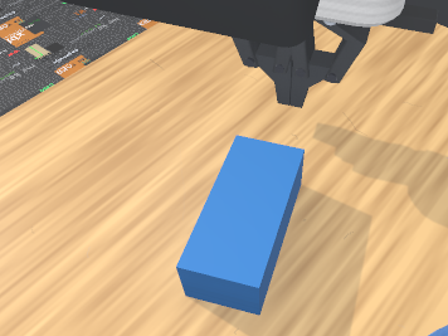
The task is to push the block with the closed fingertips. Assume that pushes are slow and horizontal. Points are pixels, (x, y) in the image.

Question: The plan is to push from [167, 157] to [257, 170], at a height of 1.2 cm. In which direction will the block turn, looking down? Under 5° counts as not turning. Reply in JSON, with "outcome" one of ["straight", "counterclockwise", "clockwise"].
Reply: {"outcome": "clockwise"}
